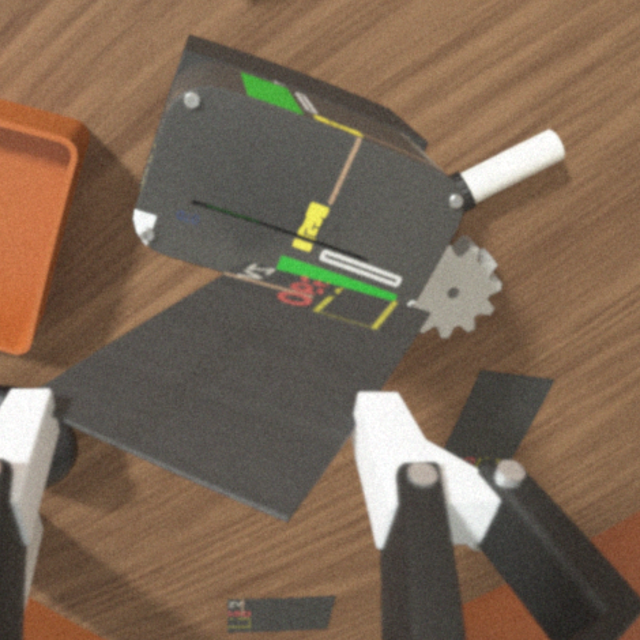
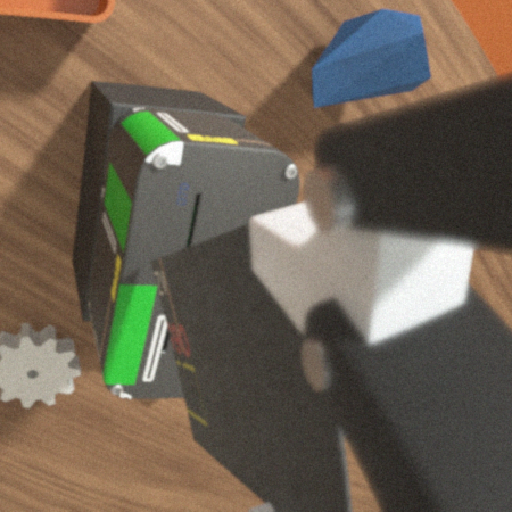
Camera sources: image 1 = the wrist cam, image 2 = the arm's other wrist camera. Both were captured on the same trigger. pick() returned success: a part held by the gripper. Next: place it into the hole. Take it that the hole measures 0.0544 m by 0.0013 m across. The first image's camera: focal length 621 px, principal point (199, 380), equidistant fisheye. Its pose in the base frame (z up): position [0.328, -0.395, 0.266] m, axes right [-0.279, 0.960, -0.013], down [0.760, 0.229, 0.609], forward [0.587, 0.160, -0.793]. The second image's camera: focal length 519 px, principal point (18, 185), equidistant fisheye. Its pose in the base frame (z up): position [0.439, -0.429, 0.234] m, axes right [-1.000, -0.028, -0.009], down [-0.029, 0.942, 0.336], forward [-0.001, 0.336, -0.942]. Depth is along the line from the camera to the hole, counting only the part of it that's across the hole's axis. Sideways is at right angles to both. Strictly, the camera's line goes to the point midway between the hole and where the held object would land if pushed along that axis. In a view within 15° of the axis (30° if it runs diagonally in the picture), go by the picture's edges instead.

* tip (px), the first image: (334, 285)
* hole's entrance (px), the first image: (283, 231)
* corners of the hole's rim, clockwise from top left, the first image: (196, 201), (366, 258), (364, 262), (194, 205)
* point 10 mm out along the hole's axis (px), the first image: (287, 246)
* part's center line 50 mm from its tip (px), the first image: (244, 362)
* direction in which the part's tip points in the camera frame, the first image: [0.54, -0.43, 0.72]
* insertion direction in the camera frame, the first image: [0.01, -0.61, 0.79]
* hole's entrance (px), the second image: (181, 279)
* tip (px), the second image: (174, 352)
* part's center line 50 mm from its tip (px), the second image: (239, 376)
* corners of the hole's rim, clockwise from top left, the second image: (195, 197), (200, 197), (165, 349), (162, 349)
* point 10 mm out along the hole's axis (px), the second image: (190, 297)
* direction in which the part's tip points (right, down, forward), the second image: [0.05, 0.22, 0.97]
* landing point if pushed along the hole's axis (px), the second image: (161, 318)
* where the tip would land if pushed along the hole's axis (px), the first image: (324, 257)
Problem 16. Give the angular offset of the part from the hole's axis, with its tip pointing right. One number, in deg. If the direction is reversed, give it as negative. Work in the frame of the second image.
-12.7
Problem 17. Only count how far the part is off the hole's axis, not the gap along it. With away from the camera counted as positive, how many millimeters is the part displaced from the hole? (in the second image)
10 mm
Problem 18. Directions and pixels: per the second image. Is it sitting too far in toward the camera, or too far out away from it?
Too far out away from it
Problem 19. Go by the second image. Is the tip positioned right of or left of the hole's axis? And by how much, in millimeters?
left, 10 mm
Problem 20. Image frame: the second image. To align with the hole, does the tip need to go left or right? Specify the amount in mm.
right, 10 mm
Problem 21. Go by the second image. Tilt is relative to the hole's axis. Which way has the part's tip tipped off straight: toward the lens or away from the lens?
Away from the lens, by 29.9°.
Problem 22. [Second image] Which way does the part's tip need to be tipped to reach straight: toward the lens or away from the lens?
Toward the lens, by 29.9°.
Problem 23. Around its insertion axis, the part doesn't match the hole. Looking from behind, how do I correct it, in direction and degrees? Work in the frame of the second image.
Clockwise by 18.2°
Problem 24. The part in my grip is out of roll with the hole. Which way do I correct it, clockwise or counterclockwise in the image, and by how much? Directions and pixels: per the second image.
Clockwise, by 18.2°.
